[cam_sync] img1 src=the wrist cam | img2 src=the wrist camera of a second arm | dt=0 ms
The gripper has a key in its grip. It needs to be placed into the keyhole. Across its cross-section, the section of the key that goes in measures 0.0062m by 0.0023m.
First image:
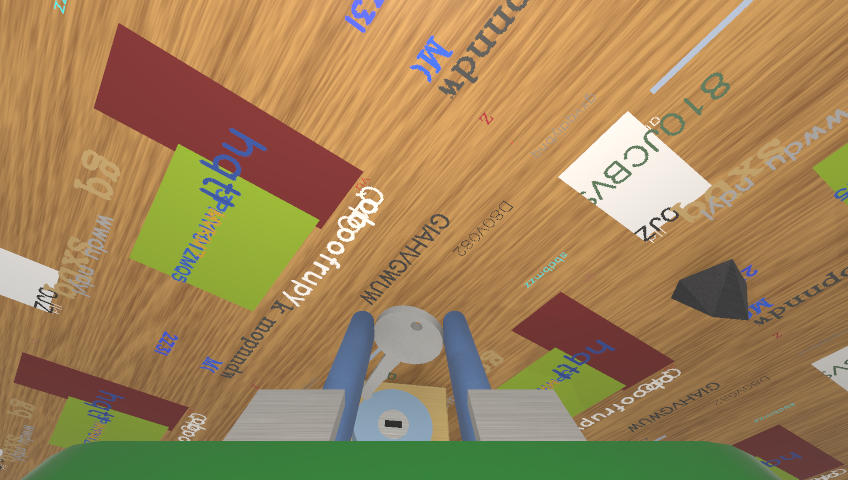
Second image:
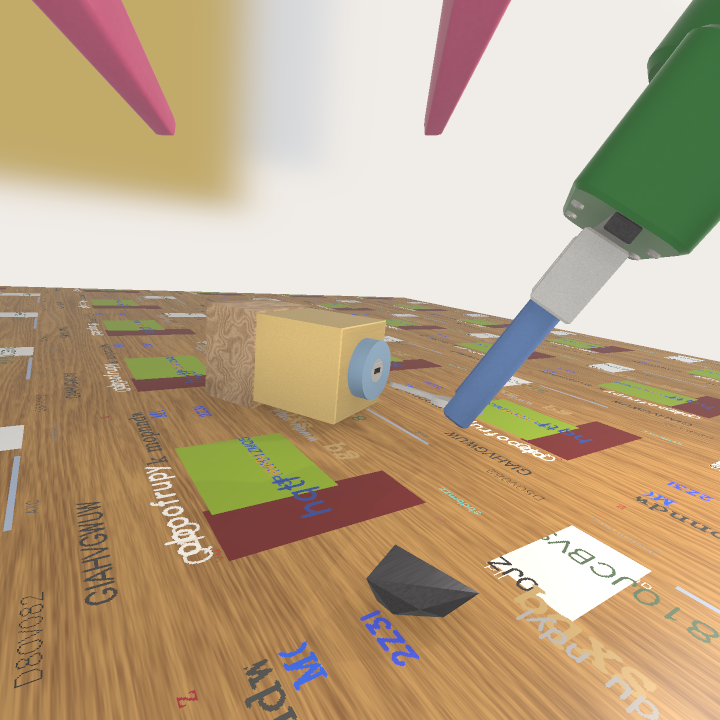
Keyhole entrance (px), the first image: (393, 424)
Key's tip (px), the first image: (365, 397)
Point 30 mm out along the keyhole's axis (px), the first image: (403, 378)
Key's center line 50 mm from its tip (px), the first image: (418, 321)
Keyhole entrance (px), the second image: (377, 370)
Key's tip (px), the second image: (390, 383)
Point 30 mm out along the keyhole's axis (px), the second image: (432, 382)
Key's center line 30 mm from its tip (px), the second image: (436, 398)
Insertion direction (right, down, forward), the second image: [-0.87, -0.18, 0.46]
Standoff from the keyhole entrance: 0.0030 m
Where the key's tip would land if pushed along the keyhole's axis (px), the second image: (385, 382)
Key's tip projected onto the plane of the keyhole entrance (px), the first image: (364, 401)

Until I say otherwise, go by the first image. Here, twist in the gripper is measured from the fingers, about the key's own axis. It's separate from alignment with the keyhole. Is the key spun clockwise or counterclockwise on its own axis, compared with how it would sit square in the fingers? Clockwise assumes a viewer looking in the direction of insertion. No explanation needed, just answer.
Clockwise

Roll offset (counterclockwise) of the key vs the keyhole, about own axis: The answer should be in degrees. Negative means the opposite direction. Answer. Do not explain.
-13

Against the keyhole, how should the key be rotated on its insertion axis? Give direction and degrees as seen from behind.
Anticlockwise 13°

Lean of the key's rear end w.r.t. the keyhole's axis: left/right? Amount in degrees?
Right, 16 degrees

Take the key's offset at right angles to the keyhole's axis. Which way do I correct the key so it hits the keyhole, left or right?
right

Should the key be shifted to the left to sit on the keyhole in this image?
No

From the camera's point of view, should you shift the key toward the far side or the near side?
The near side

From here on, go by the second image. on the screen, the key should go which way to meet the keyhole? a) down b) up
b

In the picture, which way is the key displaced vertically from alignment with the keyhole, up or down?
Down

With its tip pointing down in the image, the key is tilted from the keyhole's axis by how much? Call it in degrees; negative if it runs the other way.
-4

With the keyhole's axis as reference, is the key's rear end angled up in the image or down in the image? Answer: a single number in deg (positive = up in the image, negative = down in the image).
-4
